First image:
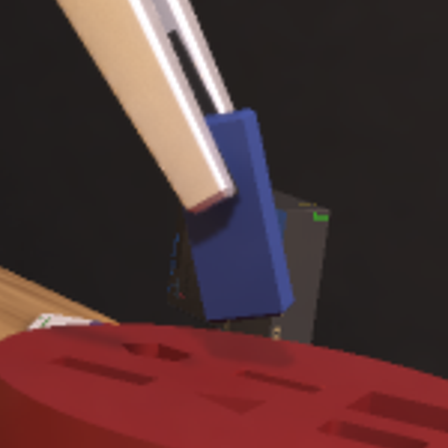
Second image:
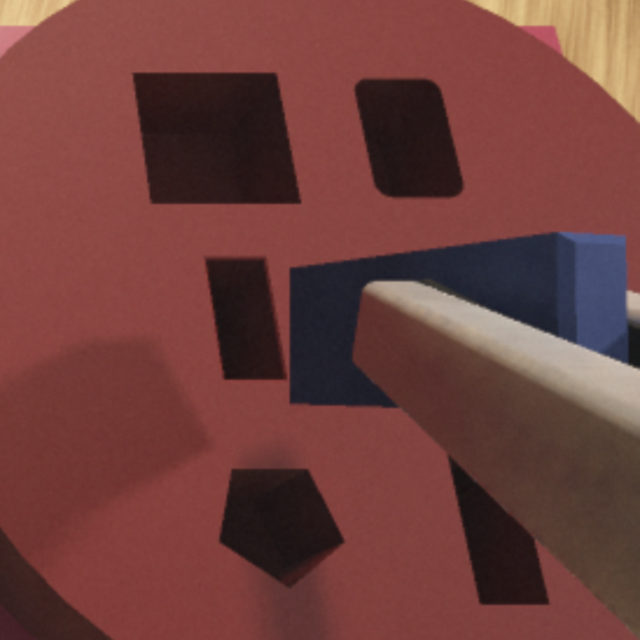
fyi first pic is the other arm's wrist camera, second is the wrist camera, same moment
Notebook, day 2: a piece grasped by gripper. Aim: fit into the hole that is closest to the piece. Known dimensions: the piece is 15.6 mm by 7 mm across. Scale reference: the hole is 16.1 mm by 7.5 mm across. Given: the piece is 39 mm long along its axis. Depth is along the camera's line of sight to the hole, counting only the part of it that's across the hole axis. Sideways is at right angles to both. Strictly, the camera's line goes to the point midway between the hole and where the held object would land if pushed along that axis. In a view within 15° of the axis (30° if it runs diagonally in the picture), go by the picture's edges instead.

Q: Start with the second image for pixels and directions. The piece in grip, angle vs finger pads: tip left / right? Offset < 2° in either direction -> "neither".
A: left
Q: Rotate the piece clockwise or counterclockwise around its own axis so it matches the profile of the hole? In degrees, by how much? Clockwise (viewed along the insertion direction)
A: 0°
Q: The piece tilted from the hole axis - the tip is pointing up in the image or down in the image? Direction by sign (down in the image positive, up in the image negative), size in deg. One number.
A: -21
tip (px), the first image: [251, 315]
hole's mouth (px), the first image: [278, 380]
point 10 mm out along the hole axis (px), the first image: [287, 329]
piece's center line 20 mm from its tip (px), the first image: [230, 214]
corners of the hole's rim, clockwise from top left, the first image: [233, 374], [246, 368], [324, 386], [312, 393]
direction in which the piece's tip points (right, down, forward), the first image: [0.21, 0.96, 0.19]
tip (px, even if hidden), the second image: [312, 337]
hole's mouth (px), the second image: [245, 317]
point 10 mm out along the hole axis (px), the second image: [277, 287]
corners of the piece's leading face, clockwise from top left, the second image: [292, 277], [331, 278], [332, 397], [292, 396]
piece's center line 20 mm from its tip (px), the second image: [439, 330]
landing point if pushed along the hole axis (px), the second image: [271, 369]
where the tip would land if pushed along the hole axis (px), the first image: [241, 374]
